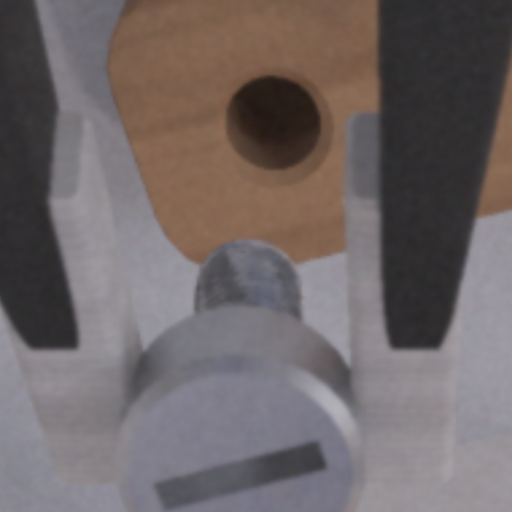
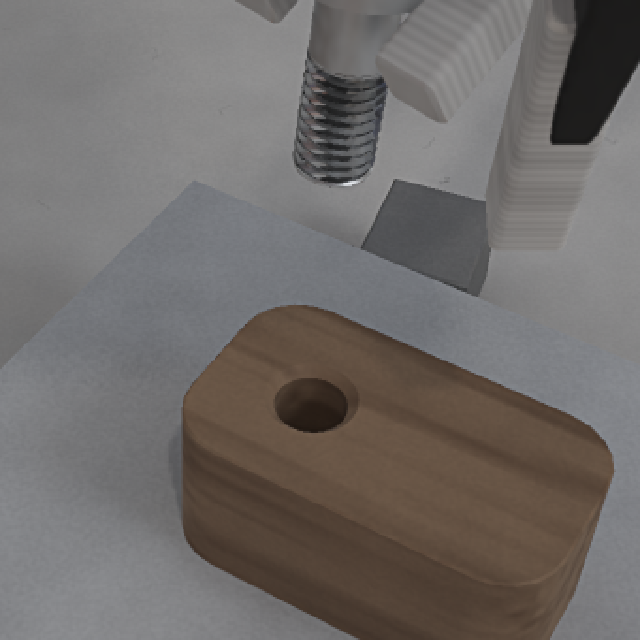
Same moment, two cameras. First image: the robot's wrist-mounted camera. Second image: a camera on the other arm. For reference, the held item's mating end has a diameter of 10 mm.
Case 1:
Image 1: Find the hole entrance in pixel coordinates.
[272, 128]
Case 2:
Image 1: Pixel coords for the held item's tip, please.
[249, 288]
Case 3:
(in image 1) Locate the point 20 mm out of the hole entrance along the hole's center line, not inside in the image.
[262, 198]
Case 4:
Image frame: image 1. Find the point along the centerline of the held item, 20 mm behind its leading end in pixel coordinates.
[244, 381]
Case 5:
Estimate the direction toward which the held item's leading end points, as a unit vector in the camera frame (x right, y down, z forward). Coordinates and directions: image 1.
[-0.04, -0.56, 0.83]
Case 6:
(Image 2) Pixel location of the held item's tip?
[332, 164]
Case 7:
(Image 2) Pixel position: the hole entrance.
[311, 398]
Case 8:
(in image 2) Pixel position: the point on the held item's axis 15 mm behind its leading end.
[349, 59]
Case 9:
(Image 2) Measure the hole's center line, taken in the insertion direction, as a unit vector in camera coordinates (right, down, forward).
[-0.04, 0.67, 0.74]
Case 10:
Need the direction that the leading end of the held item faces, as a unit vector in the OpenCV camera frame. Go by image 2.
[-0.11, 0.67, 0.73]
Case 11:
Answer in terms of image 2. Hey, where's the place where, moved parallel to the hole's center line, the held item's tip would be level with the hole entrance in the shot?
[311, 398]
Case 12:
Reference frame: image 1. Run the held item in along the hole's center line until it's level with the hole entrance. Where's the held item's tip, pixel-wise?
[272, 128]
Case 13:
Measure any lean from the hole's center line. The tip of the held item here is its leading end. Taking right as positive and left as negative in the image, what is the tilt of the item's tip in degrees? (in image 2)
-3°
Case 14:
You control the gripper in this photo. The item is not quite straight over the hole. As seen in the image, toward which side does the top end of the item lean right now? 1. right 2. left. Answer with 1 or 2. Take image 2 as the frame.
1
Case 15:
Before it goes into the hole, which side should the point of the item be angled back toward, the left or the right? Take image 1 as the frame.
It should be angled back toward the right.
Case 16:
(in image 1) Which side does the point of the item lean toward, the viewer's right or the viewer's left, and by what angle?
The viewer's left, 2°
